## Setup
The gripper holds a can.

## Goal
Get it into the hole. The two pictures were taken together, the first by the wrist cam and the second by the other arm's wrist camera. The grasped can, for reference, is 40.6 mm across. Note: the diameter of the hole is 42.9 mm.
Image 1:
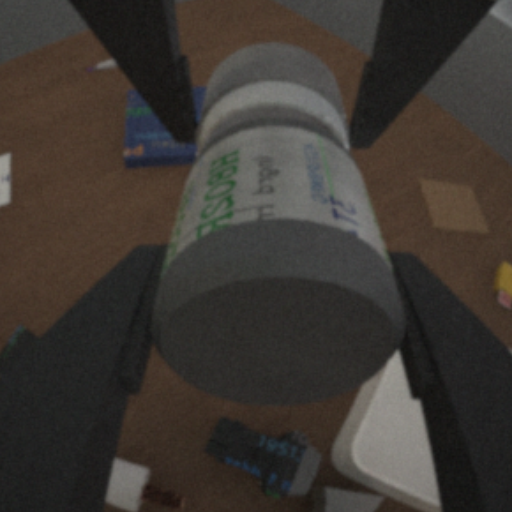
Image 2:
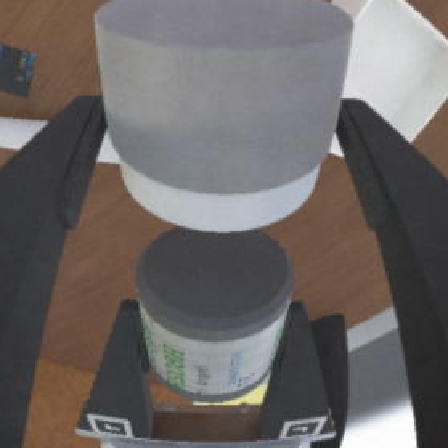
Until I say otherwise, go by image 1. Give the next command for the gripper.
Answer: Swing the can's rear end 10.0 degrees farther from the camera, pivoting on its leading end. Move the can 12.5 mm farther from the camera. Then push it straight in.
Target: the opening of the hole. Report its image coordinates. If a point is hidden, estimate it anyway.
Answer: [273, 166]
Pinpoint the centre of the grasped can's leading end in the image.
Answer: [274, 192]
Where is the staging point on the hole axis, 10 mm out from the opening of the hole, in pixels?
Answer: [273, 190]
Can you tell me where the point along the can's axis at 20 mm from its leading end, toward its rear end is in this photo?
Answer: [276, 250]
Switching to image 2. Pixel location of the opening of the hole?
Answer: [219, 159]
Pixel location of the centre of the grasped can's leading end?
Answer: [215, 262]
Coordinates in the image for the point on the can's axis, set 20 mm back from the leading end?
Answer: [213, 310]
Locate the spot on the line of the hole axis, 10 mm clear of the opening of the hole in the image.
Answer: [218, 190]
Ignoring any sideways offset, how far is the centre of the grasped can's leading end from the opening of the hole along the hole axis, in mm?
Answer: 23.7 mm
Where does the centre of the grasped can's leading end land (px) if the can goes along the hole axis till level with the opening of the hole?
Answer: [219, 195]
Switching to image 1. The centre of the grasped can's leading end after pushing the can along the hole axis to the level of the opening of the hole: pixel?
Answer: [273, 133]
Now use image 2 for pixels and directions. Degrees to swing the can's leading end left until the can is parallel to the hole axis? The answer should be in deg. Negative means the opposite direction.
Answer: -0.8
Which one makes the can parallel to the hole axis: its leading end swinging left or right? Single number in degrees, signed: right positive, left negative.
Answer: 0.8
